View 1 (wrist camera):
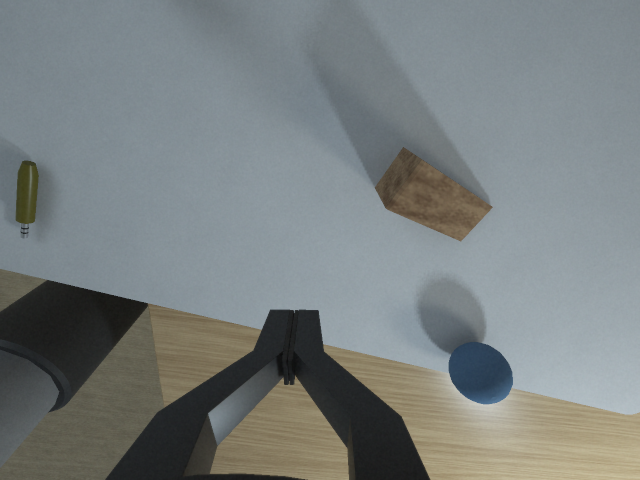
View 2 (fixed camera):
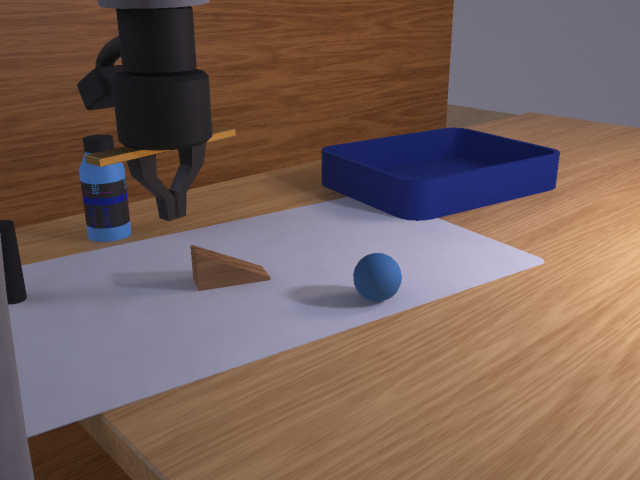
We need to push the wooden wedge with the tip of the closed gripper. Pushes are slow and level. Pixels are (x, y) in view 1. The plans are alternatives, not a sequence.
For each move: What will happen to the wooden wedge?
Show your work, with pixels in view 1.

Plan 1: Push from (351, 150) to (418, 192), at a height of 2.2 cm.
Center of mass: (427, 195)
The line of the push goes through the center of mass.
That leaves almost no lever to turn it.
Answer: It slides along with almost no turn.

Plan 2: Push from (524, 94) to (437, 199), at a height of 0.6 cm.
Center of mass: (427, 195)
Looking along the push, its line passes 1.0 cm left of the center of mass.
Pushing on the left turns it clockwise.
Answer: It slides, and turns clockwise by about 20° (seen from above).

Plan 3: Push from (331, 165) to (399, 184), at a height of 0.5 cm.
Center of mass: (427, 195)
The line of the push goes through the center of mass.
That leaves almost no lever to turn it.
Answer: It slides along with almost no turn.

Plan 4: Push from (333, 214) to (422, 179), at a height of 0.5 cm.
Center of mass: (427, 195)
Looking along the push, its line passes 0.7 cm left of the center of mass.
Pushing on the left turns it clockwise.
Answer: It slides, and turns clockwise by about 40° (seen from above).

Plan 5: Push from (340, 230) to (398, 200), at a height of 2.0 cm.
Center of mass: (427, 195)
Looking along the push, its line passes 0.9 cm left of the center of mass.
Pushing on the left turns it clockwise.
Answer: It slides, and turns clockwise by about 20° (seen from above).

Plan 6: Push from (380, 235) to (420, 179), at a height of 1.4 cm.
Center of mass: (427, 195)
Looking along the push, its line passes 1.0 cm left of the center of mass.
Pushing on the left turns it clockwise.
Answer: It slides, and turns clockwise by about 30° (seen from above).
